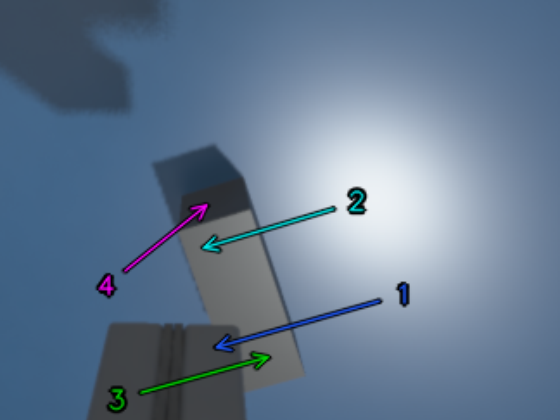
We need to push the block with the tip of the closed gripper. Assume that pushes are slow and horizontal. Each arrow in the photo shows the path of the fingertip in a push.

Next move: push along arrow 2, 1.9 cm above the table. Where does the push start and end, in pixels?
From (333, 208) to (203, 247)

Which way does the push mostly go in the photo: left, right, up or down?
left

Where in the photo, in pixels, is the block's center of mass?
(240, 280)

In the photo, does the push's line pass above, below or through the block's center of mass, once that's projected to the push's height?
Above it

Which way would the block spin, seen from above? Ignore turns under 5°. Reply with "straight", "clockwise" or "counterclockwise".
counterclockwise
